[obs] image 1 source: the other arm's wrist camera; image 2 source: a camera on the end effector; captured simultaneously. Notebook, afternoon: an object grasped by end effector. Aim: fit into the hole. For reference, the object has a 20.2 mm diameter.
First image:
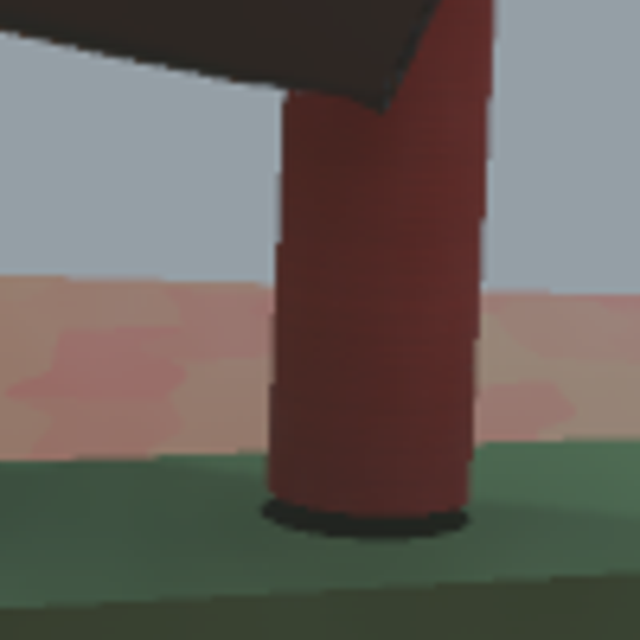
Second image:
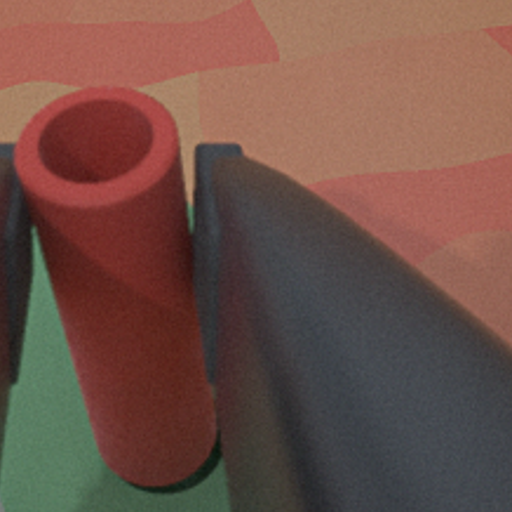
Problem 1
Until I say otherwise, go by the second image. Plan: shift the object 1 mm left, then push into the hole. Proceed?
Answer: No. That move goes the wrong way. Shift the object 1 mm right. Then push it straight in.
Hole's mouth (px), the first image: [364, 513]
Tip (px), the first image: [367, 491]
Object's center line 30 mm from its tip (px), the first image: [382, 190]
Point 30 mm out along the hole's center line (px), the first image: [378, 212]
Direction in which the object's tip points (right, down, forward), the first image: [-0.04, 0.99, 0.11]
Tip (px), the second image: [155, 426]
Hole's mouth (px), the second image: [164, 432]
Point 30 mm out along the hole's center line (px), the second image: [145, 327]
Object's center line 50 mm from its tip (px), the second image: [114, 230]
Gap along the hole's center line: 2 mm
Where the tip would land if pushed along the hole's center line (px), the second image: [156, 432]
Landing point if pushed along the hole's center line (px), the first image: [367, 510]
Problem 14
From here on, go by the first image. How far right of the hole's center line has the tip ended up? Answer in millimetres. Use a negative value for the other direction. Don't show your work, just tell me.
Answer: 0
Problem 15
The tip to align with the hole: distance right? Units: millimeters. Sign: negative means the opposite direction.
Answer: 0
